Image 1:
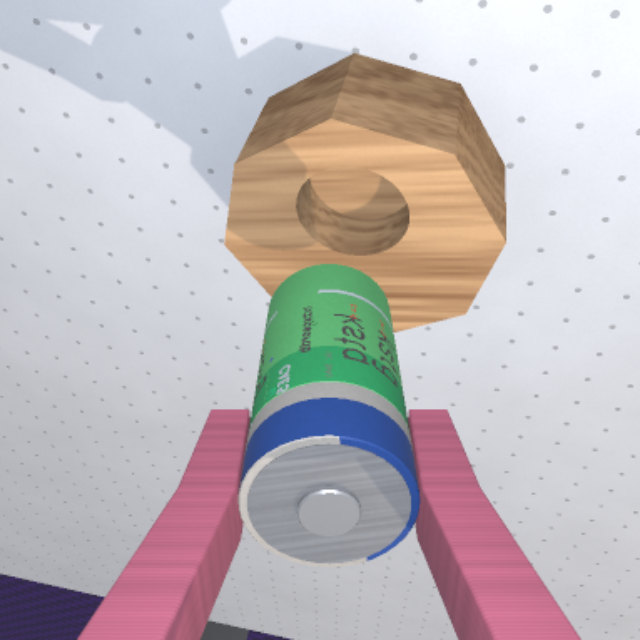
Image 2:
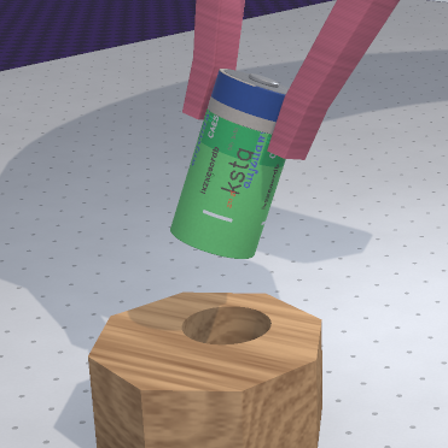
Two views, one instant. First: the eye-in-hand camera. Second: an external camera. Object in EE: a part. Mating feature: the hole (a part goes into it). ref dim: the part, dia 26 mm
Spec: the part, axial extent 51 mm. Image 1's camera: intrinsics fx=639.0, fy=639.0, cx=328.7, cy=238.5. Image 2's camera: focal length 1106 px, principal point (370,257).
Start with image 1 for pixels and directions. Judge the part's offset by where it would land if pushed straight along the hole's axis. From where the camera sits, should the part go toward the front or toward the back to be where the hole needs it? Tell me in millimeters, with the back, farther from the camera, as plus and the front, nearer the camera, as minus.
-4.7 mm
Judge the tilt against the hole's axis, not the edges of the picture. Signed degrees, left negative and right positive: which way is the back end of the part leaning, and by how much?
+8°
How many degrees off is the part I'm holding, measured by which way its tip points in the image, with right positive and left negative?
-8°
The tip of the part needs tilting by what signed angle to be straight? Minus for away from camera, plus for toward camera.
+19°
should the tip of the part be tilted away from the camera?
no
